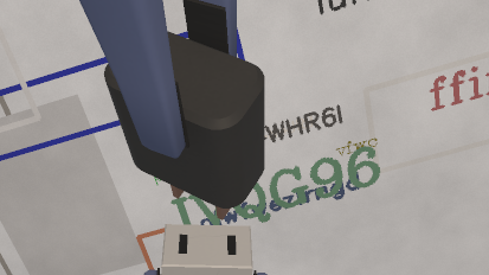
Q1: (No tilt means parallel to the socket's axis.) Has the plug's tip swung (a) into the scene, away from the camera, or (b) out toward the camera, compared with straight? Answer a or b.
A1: a

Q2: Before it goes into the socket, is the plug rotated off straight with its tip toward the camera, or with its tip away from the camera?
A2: It's rotated with its tip away from the camera.

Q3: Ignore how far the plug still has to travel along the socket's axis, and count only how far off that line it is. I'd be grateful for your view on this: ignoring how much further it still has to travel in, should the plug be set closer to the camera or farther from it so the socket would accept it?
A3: closer

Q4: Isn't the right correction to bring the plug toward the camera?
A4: Yes

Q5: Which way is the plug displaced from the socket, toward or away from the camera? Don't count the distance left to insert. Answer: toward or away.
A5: away

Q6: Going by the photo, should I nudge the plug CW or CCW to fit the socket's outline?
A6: Nudge it 31° CCW.

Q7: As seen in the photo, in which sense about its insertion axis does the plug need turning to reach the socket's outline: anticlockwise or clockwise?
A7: anticlockwise

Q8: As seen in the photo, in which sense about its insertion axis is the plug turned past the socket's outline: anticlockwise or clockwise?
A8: clockwise

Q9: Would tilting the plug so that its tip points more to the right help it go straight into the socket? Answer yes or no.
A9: no

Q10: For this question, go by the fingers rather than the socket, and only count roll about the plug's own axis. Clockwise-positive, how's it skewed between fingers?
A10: +5°

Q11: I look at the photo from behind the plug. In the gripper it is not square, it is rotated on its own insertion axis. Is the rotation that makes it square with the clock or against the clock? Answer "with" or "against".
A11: against

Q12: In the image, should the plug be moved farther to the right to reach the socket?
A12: Yes

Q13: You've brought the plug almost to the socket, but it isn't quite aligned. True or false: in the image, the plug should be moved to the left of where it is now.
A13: False

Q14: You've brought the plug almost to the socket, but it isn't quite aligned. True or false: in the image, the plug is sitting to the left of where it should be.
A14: True
